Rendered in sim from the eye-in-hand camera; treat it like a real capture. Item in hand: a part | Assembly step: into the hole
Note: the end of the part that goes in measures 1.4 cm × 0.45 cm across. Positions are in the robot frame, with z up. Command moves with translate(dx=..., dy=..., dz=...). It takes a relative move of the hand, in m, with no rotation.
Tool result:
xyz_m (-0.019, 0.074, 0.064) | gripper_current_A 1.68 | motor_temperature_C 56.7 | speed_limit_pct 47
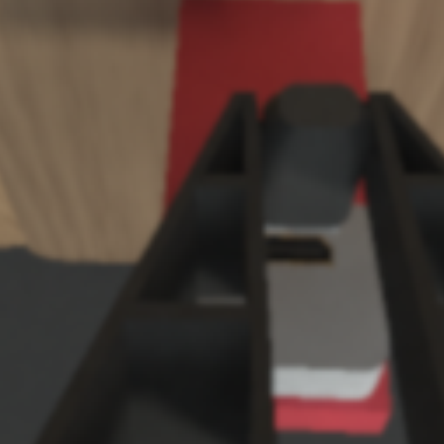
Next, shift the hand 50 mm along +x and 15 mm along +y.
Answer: translate(dx=0.050, dy=0.015, dz=0.000)
